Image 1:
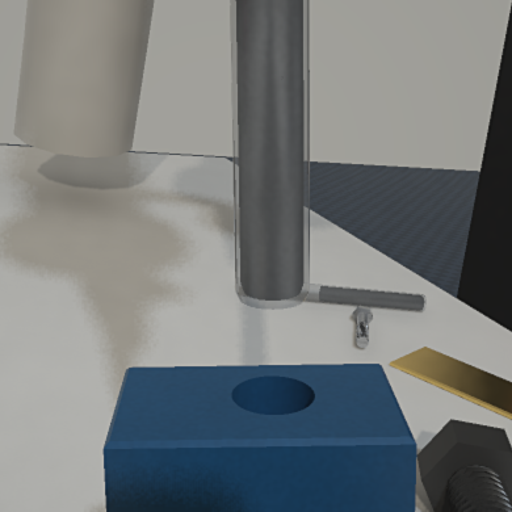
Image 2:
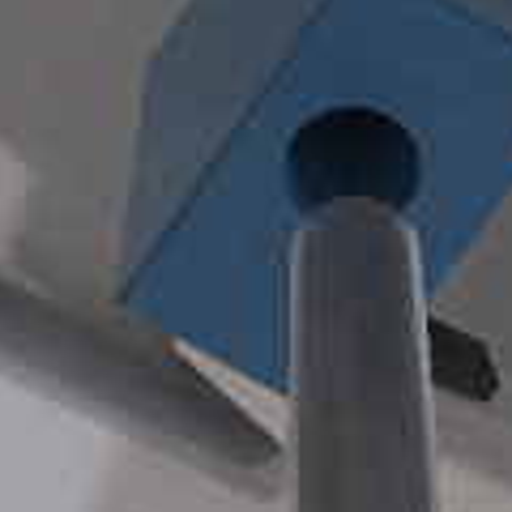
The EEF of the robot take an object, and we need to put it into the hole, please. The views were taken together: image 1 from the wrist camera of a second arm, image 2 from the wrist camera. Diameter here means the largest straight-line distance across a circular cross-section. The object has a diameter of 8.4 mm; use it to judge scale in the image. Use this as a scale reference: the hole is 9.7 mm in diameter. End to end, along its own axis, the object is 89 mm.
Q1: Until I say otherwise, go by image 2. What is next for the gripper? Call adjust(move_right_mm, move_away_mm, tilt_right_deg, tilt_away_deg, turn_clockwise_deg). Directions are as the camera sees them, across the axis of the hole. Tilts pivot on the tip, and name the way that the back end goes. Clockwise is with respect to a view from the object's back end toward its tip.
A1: adjust(0.0, 0.0, 0, 0, 0)
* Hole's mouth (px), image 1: (273, 394)
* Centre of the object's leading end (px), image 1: (272, 297)
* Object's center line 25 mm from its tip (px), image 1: (270, 77)
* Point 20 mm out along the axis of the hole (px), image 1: (271, 227)
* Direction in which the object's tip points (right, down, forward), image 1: [0.02, 0.98, 0.17]
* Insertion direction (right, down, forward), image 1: [0.02, 0.98, 0.17]
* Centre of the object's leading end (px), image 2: (354, 248)
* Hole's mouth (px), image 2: (351, 169)
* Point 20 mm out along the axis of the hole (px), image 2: (357, 309)
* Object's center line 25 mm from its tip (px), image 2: (363, 454)
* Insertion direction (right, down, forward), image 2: [0.00, -0.34, 0.94]
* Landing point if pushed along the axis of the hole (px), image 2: (351, 169)
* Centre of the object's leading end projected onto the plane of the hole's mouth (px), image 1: (273, 394)
